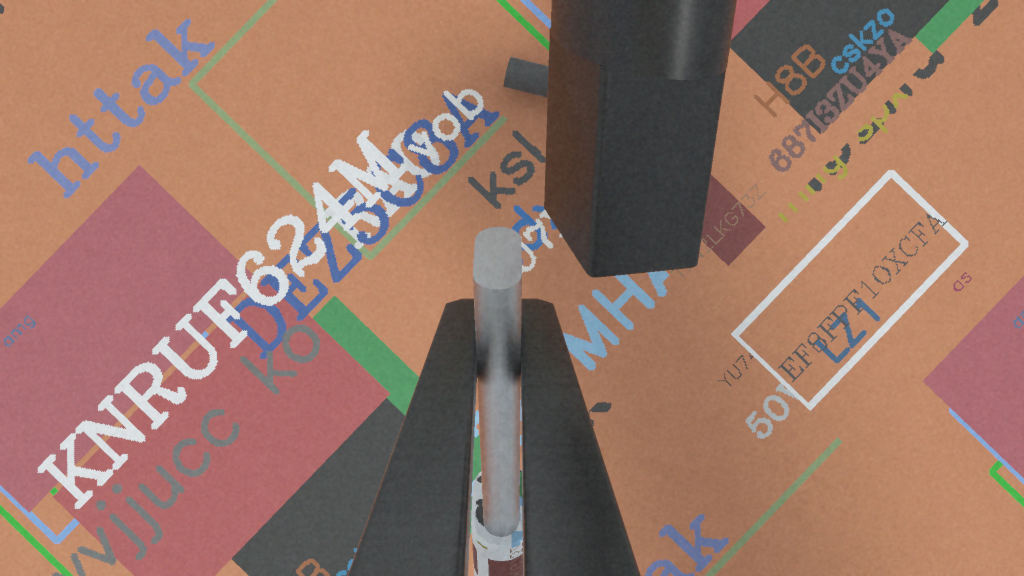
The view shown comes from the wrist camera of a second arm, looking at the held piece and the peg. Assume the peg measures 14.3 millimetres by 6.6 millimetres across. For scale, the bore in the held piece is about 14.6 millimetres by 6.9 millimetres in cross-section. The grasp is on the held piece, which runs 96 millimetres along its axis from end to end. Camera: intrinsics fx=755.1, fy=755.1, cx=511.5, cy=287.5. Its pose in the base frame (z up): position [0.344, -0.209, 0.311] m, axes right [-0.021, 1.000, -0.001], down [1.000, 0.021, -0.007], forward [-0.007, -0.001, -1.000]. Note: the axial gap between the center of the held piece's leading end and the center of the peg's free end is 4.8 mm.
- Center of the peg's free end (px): (497, 256)
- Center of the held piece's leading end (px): (615, 235)
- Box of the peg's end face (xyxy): [472, 227, 521, 289]
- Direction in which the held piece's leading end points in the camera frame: [-0.01, 0.87, 0.49]
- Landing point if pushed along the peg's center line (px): (612, 264)

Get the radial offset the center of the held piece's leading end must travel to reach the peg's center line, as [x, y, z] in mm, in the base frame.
[-0.8, -15.7, -1.3]

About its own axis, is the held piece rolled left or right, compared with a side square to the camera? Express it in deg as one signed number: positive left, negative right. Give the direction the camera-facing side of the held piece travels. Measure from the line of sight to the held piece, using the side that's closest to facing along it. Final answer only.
-21.4

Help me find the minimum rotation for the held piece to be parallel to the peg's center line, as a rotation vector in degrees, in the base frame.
[0, 11, 0]

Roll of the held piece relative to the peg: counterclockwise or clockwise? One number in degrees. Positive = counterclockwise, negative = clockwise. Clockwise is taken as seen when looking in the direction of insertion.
12.6

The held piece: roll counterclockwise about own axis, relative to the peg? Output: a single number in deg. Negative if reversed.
12.6

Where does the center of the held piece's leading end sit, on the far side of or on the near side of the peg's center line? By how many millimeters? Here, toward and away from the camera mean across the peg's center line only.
0.6 mm to the near side

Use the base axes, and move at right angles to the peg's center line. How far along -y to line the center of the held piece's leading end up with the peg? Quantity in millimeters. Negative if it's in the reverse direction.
15.7

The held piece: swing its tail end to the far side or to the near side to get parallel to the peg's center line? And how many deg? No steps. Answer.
10.5° to the near side

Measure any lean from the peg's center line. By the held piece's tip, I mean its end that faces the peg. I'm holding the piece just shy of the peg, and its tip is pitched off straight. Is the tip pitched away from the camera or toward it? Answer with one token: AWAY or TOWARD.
TOWARD
